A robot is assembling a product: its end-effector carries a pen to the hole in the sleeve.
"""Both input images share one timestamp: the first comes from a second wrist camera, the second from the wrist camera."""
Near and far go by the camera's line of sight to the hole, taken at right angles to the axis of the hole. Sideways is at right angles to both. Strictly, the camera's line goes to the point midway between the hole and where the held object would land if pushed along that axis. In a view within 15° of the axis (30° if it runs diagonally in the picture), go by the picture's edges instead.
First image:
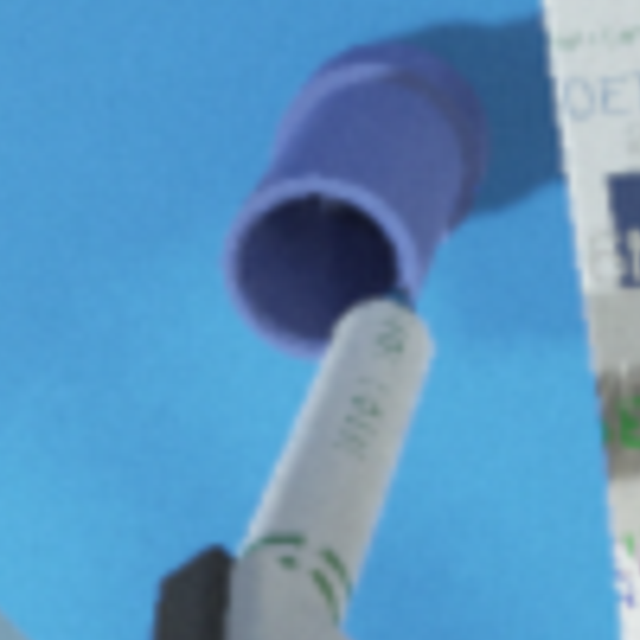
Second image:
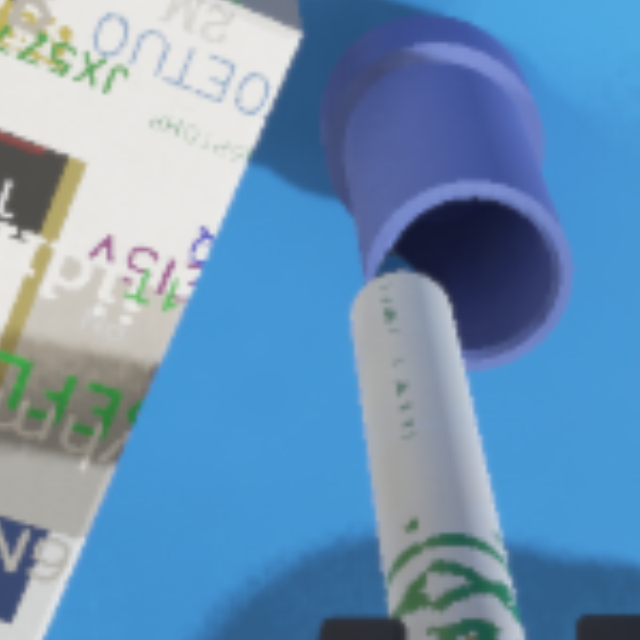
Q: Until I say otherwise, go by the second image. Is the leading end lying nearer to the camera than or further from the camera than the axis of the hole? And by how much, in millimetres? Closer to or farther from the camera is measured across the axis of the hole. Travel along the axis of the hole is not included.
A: 6 mm nearer
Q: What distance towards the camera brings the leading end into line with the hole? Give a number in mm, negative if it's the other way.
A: -6
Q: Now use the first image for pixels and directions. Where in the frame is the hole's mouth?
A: [319, 272]
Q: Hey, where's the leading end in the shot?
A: [405, 289]
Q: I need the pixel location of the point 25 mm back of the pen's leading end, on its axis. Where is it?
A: [362, 400]
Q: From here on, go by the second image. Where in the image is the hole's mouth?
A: [470, 279]
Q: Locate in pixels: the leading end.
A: [390, 253]
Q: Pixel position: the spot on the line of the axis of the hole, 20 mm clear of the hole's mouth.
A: [496, 375]
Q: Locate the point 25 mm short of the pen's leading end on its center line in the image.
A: [412, 379]
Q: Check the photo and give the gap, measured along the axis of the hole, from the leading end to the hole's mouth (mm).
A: 4
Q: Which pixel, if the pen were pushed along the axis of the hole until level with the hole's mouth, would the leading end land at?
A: [386, 235]
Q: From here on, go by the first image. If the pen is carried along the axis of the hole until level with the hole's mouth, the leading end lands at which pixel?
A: [412, 273]
